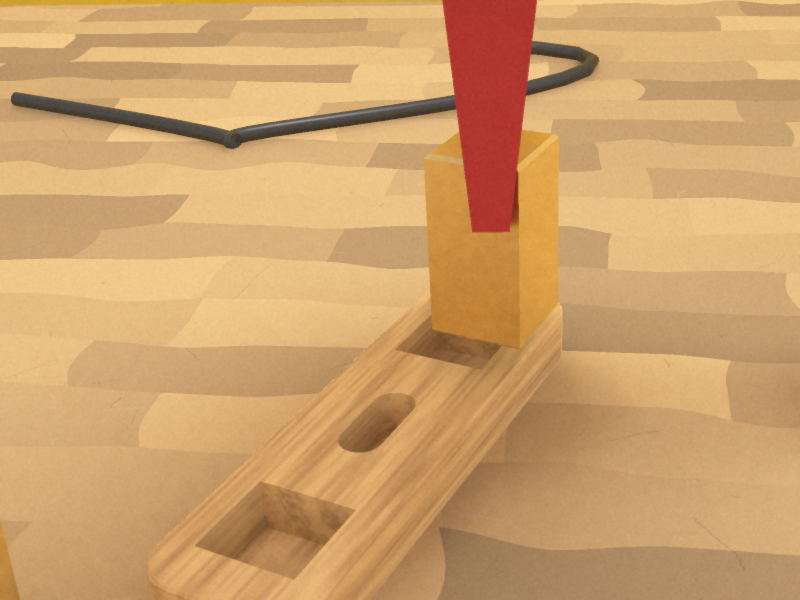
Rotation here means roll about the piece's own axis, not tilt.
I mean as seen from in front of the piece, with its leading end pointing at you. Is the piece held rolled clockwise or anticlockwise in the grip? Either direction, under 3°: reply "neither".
Anticlockwise
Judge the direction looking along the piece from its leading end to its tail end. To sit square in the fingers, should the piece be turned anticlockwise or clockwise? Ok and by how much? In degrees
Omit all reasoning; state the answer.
Clockwise, 25.5°
